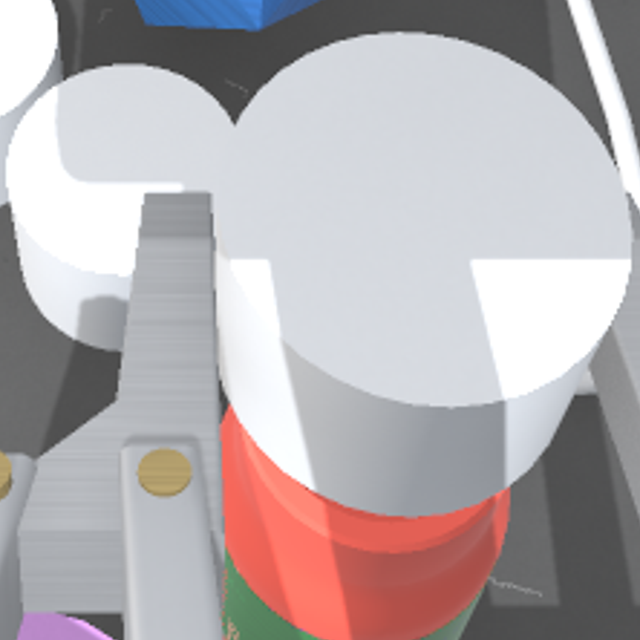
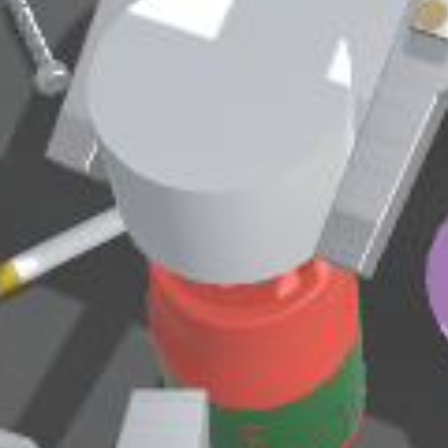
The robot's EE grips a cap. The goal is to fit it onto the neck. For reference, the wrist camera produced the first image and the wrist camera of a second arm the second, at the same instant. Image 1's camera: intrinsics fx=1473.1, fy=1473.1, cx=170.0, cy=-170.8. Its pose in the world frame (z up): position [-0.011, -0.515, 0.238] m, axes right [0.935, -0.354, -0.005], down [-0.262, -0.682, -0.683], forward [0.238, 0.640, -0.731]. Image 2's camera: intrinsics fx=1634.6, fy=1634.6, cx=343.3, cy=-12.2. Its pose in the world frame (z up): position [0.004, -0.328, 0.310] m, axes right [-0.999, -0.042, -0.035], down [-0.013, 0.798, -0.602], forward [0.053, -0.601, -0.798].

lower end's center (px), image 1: (390, 330)
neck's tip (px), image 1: (378, 400)
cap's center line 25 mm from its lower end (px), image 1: (419, 217)
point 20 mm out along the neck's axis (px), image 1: (397, 326)
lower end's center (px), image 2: (236, 176)
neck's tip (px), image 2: (241, 235)
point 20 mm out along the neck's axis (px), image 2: (231, 174)
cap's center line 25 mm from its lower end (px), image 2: (220, 88)
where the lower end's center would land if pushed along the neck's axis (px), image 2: (246, 235)
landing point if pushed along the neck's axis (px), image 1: (372, 402)

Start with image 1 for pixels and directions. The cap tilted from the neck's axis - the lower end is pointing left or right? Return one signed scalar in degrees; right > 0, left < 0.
0

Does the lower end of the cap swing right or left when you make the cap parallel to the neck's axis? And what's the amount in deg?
0°

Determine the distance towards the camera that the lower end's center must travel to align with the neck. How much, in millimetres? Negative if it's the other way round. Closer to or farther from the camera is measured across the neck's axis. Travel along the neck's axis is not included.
0
